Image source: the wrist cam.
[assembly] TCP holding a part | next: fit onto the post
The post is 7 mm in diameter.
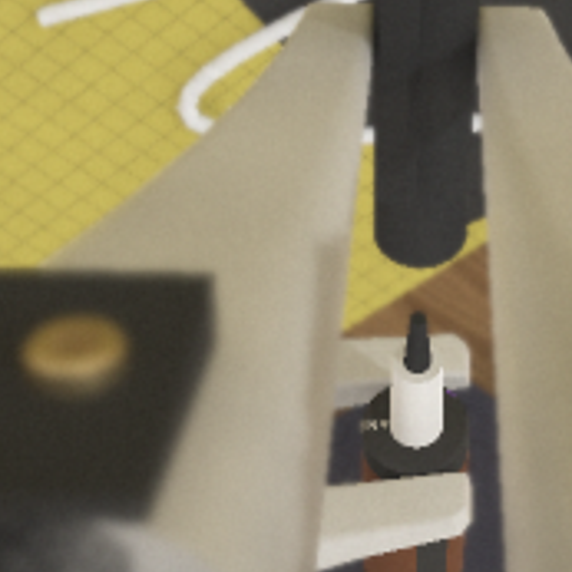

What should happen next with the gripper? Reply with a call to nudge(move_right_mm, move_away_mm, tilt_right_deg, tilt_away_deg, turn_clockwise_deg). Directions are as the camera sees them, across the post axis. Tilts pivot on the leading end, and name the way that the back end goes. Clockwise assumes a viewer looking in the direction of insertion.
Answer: nudge(0.0, 9.9, 0, 0, 0)
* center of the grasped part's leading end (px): (420,233)
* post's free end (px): (418,318)
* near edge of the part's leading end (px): (419,270)
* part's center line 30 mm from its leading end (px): (425,15)
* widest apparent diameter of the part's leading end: 94 px
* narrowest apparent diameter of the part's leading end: 73 px
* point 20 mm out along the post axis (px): (420,203)
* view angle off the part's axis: 41°
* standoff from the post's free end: 26.3 mm
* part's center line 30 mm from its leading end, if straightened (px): (424,14)
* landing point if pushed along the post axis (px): (416,388)
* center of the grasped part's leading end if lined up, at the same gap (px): (421,164)
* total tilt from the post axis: 0°
